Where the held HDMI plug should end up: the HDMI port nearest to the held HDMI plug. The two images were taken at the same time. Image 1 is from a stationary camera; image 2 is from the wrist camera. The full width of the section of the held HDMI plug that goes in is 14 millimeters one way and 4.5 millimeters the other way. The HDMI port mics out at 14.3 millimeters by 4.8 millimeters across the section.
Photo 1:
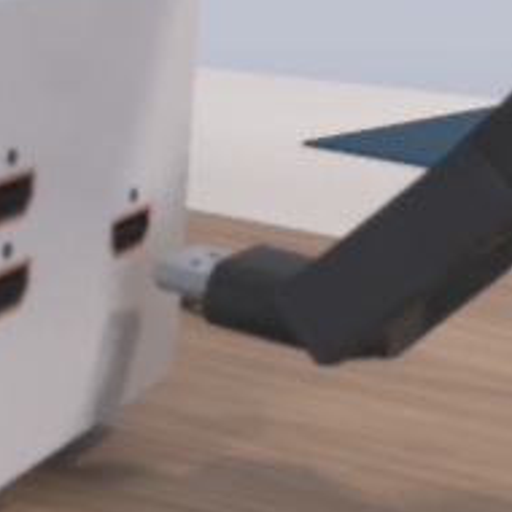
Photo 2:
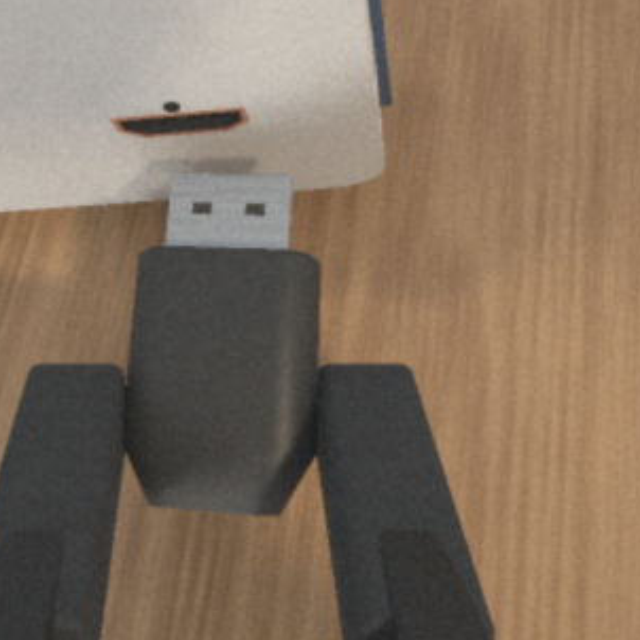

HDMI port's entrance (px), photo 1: (130, 231)
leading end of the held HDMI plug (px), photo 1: (174, 267)
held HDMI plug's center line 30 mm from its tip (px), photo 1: (372, 319)
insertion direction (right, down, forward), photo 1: [-0.94, -0.13, 0.32]
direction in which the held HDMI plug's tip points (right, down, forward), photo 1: [-0.89, -0.22, 0.39]
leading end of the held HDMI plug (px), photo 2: (234, 177)
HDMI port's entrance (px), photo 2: (182, 123)
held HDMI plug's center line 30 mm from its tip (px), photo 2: (217, 457)
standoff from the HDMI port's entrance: 5.1 mm
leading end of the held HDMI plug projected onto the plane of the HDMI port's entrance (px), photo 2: (233, 137)
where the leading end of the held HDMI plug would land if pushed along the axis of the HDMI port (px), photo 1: (141, 262)

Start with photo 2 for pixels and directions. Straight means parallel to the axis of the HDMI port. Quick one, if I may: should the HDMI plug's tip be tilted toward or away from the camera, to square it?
Away

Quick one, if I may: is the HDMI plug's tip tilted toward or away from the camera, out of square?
Toward

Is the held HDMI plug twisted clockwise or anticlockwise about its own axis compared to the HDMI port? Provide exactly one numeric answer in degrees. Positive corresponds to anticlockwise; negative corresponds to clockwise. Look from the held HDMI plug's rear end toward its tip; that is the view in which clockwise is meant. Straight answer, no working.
-0.3

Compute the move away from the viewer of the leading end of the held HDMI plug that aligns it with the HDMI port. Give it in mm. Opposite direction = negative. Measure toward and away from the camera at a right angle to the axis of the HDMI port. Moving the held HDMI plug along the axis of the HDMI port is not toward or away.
-4.2

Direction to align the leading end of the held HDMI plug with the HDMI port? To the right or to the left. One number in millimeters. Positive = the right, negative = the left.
-6.1

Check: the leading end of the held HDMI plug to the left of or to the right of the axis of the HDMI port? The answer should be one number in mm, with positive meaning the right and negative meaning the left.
6.1

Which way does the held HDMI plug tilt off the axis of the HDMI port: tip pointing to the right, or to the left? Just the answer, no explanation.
right
